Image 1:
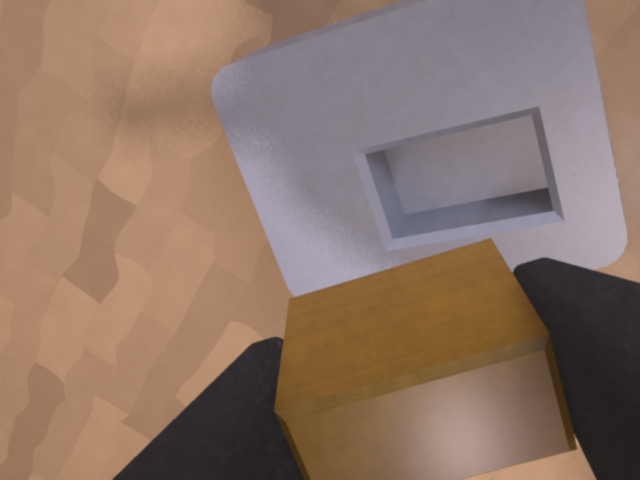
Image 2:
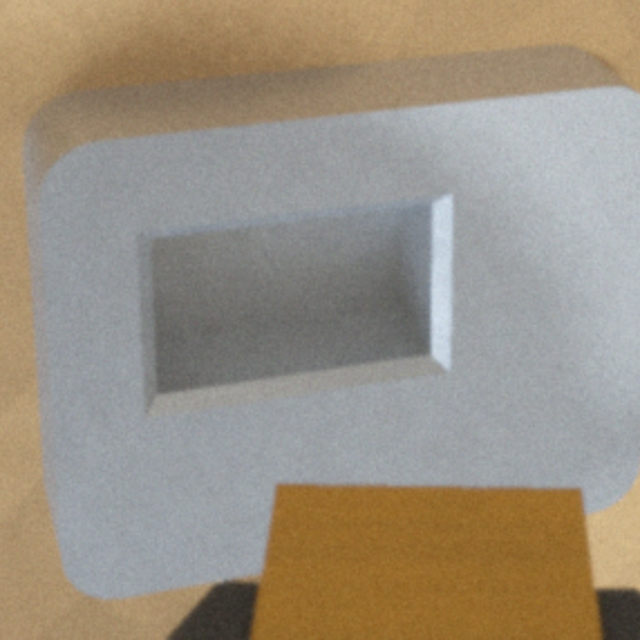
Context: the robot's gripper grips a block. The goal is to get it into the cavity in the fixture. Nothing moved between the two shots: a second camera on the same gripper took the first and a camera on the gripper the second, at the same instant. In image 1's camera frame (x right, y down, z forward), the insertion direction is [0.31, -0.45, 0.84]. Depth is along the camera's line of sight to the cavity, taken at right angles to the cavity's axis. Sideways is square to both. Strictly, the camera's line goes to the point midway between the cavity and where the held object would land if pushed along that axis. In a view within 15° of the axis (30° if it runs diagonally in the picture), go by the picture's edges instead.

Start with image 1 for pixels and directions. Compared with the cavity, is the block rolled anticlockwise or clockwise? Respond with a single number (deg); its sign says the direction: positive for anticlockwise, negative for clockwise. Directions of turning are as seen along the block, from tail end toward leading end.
0
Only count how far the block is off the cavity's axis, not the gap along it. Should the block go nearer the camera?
No
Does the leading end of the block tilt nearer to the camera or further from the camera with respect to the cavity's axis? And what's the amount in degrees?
further, 11°
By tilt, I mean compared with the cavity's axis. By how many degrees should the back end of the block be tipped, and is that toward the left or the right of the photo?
15°, toward the left.
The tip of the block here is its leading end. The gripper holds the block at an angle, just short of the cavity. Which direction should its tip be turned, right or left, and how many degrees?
Right, 15 degrees
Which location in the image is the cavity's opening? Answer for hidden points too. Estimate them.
(455, 185)
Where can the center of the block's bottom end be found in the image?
(402, 310)
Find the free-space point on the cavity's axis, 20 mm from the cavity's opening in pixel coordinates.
(434, 240)
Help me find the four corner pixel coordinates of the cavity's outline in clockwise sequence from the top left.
(362, 157), (531, 117), (553, 214), (390, 242)
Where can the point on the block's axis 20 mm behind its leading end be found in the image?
(425, 419)
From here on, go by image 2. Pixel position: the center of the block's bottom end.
(428, 546)
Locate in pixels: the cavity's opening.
(300, 305)
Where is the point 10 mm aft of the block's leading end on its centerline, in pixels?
(426, 628)
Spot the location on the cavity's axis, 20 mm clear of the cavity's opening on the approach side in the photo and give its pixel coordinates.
(356, 405)
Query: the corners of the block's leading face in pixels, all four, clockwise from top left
(287, 486), (570, 491), (565, 604), (289, 600)
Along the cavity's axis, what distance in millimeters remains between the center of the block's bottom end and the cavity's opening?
40.1 mm
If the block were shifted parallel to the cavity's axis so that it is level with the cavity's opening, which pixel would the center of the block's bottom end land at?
(299, 316)
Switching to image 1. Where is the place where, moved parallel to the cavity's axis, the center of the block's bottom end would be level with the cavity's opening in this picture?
(453, 178)
